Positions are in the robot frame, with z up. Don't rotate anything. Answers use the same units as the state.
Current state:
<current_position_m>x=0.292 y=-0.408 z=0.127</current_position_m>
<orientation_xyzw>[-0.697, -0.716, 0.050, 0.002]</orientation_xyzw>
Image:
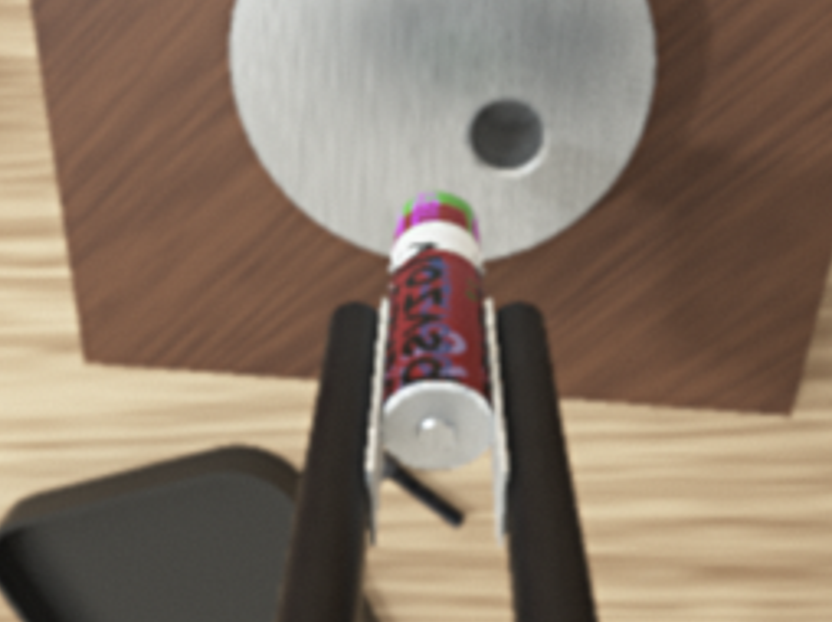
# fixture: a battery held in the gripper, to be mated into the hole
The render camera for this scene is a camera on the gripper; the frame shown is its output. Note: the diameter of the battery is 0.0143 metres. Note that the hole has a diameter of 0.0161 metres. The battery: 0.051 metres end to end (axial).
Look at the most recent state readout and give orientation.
[-0.697, -0.716, 0.050, 0.002]
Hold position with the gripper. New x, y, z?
x=0.292 y=-0.408 z=0.127
